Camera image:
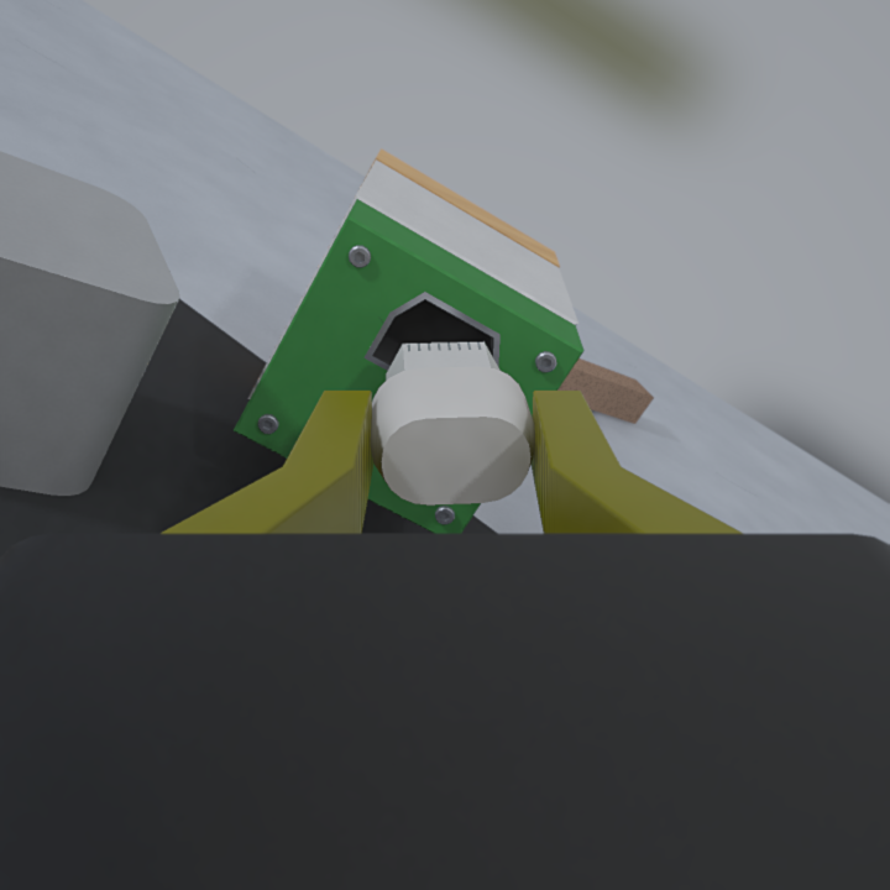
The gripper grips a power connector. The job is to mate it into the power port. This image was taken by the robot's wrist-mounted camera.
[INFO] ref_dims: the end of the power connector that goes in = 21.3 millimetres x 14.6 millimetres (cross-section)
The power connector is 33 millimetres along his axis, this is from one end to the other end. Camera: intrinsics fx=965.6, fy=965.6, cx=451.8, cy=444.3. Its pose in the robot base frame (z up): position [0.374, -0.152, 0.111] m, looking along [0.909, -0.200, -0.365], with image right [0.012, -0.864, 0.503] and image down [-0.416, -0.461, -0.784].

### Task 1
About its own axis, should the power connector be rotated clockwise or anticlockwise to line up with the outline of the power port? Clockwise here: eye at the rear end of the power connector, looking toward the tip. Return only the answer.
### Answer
clockwise

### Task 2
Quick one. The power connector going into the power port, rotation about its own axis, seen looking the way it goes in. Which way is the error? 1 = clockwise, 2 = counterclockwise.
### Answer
2

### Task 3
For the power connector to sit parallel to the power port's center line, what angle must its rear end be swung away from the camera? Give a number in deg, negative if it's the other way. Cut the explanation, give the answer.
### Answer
-2

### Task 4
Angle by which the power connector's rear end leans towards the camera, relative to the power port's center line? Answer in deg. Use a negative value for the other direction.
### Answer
-2

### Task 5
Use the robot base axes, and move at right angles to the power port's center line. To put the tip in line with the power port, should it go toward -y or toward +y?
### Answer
+y

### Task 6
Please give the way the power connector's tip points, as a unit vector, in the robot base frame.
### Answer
[1.00, 0.09, -0.01]

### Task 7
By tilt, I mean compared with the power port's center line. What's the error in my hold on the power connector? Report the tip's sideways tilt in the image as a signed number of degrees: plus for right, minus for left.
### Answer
-5°

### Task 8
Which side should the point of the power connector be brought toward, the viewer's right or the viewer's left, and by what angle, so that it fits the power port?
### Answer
The viewer's right, 5°

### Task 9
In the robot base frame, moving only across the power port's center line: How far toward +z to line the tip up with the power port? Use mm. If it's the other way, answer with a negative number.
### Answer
+2

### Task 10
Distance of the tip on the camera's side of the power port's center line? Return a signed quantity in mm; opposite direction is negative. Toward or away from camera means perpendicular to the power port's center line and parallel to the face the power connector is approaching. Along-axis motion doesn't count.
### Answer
-2

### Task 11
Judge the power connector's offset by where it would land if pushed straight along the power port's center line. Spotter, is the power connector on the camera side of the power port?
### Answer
No

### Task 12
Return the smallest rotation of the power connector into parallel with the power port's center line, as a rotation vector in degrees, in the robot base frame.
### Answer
[0, 0, -5]

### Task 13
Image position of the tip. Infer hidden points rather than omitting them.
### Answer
x=443, y=379

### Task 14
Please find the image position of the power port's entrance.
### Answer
x=440, y=350

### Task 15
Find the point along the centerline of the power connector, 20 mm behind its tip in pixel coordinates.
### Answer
x=450, y=425

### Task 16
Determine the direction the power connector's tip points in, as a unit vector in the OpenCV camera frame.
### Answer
[-0.07, -0.45, 0.89]

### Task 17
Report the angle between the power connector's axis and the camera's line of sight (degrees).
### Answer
23

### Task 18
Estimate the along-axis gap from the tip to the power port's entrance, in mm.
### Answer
9

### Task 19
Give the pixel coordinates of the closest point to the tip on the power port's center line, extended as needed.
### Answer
x=438, y=367

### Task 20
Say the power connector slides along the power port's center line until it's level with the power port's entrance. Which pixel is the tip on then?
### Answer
x=444, y=362
